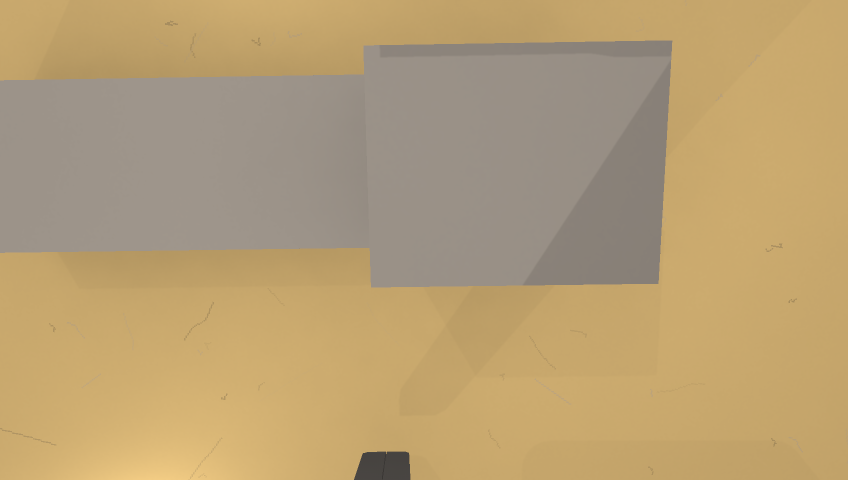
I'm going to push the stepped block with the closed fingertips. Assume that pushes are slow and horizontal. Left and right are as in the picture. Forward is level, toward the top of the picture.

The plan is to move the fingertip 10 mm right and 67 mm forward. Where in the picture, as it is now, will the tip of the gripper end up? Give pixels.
[432, 149]

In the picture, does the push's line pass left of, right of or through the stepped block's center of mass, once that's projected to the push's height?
Right of it

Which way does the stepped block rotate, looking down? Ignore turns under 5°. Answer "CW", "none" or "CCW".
CCW
